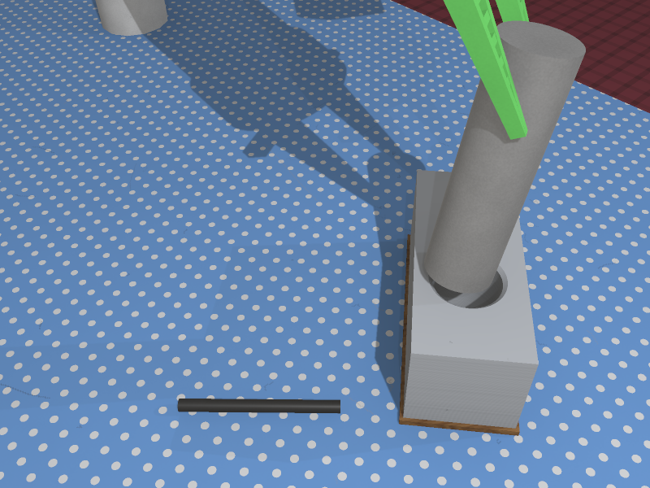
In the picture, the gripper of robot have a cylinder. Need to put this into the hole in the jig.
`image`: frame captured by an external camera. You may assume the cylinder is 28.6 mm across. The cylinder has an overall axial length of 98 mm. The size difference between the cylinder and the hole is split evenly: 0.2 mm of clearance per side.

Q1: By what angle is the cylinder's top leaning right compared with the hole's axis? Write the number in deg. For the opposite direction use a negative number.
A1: 7.2

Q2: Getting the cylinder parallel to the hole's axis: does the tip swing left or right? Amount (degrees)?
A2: 7.2 deg right

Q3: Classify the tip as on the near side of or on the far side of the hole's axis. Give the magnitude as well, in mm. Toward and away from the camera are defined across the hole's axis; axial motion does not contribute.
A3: 1 mm to the far side

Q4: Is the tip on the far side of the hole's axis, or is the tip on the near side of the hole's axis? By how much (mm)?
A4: 1 mm to the far side

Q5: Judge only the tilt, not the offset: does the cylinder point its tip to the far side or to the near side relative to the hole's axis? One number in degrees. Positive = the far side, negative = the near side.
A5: -7.1

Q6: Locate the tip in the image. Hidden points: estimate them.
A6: (458, 268)

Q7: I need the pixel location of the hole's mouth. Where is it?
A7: (467, 278)

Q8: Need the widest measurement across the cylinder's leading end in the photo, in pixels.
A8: 71

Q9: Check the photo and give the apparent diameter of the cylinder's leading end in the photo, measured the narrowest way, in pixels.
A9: 43

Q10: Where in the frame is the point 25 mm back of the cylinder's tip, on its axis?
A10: (475, 220)

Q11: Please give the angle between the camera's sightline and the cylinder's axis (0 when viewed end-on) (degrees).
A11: 51.7

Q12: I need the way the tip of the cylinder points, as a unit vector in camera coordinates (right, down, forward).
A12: [-0.14, 0.76, 0.63]

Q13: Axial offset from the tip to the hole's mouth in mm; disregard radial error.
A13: 4 mm

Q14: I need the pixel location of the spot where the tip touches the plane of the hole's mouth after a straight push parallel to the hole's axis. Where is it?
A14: (457, 275)
